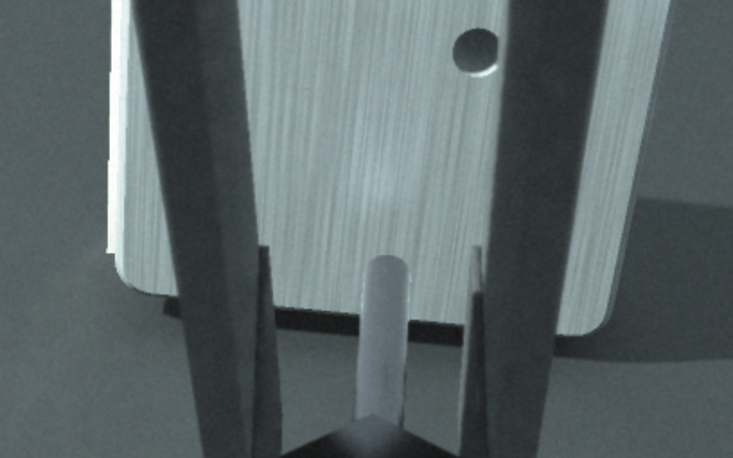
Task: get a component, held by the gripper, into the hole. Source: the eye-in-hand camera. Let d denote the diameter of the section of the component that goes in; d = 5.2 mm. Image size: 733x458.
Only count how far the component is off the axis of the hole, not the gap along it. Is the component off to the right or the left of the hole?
It's off to the left.
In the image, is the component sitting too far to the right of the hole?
No
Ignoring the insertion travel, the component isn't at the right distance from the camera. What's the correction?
Bring it closer to the camera.
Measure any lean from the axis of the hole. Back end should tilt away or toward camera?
toward
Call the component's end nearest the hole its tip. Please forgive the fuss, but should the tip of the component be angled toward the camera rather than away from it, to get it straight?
No
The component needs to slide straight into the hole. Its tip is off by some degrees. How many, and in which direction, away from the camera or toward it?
2 degrees, toward the camera.
